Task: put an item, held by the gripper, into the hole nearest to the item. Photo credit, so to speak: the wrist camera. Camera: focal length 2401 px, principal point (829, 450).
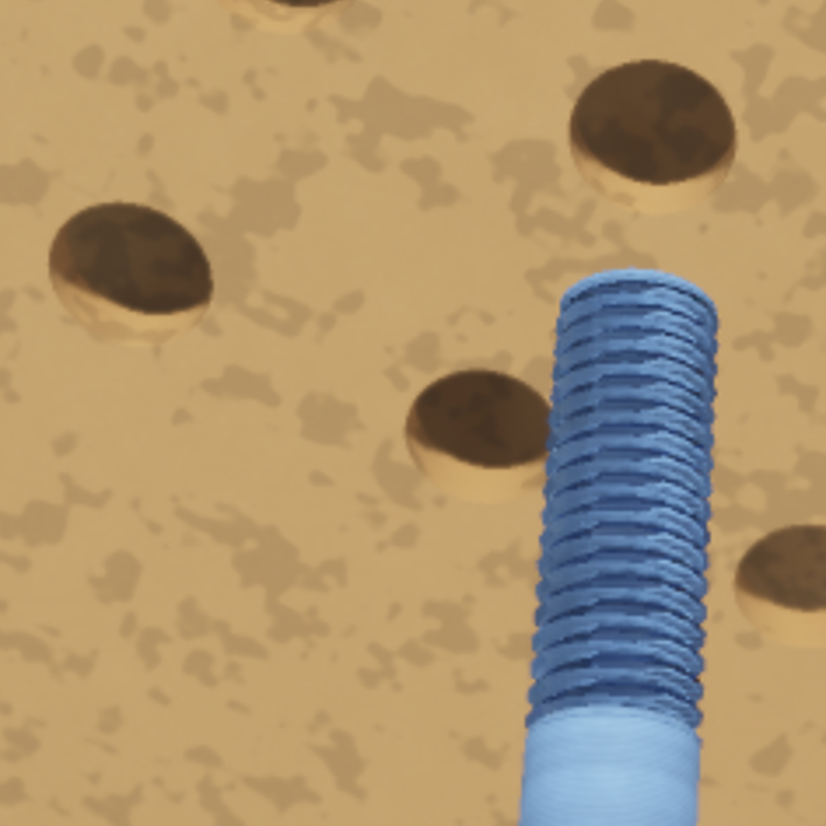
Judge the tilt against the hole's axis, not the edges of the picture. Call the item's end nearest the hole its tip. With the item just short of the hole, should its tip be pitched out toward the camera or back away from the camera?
Back away from the camera
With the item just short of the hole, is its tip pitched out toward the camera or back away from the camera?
Out toward the camera
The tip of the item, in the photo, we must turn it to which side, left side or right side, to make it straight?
right
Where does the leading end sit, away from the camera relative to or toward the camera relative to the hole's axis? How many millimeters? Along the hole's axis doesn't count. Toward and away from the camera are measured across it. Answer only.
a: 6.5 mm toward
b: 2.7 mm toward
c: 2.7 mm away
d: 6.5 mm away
c
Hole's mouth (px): (652, 138)
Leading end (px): (638, 308)
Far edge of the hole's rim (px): (641, 213)
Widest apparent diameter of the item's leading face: 158 px
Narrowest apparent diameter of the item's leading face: 81 px
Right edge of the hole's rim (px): (735, 151)
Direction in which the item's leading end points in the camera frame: [0.01, -0.88, 0.47]
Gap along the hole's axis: 13.9 mm
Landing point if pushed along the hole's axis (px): (656, 185)
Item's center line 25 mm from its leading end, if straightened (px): (596, 604)
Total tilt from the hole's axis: 30 degrees
